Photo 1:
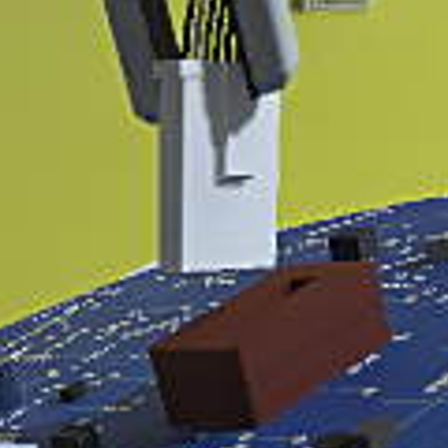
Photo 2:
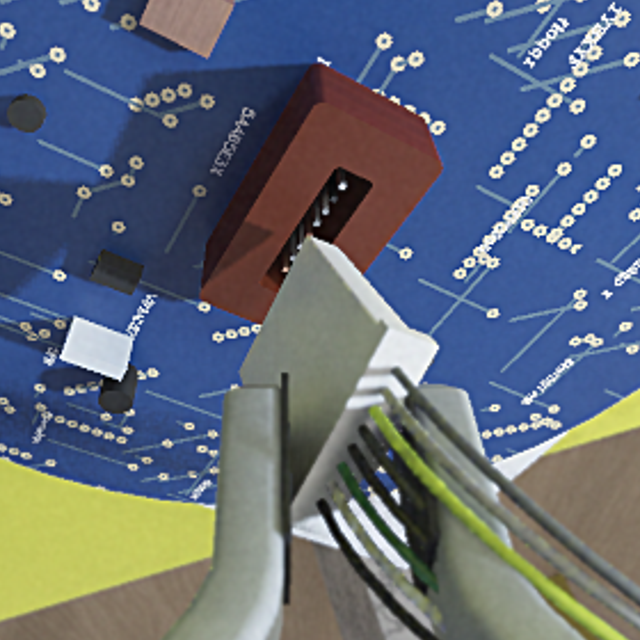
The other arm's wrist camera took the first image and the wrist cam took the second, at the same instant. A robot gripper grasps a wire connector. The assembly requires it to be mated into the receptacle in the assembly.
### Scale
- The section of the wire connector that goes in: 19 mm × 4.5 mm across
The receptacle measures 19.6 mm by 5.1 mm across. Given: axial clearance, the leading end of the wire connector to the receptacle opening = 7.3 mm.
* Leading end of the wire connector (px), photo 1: [217, 271]
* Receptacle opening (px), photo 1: [261, 304]
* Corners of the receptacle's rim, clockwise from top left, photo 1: [202, 331], [290, 278], [319, 276], [230, 331]
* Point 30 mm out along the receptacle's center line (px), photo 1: [206, 87]
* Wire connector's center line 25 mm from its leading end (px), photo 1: [221, 75]
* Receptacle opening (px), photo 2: [313, 236]
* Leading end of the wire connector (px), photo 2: [287, 311]
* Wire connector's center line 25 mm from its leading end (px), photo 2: [352, 429]
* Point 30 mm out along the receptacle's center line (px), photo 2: [327, 427]
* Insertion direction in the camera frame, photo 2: [0.00, -0.61, 0.80]
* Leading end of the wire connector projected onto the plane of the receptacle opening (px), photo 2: [286, 273]
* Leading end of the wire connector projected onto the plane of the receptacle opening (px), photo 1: [231, 322]

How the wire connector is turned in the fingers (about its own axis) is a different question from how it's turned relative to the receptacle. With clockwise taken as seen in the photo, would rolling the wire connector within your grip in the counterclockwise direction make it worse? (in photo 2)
No

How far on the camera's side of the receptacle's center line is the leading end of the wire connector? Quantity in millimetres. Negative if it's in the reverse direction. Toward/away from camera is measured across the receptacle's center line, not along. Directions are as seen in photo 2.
-5.5

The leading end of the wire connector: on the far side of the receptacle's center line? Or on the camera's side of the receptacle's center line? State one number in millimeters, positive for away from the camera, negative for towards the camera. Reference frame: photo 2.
5.5

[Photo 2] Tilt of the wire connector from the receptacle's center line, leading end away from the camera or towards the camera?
Away

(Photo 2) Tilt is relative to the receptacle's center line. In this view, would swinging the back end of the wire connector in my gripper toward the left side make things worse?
No

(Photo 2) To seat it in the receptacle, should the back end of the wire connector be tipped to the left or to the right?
left

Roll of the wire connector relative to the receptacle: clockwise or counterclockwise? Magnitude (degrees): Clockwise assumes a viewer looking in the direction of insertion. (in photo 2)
Counterclockwise, 1 deg

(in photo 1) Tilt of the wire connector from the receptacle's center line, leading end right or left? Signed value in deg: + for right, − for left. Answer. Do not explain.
-16
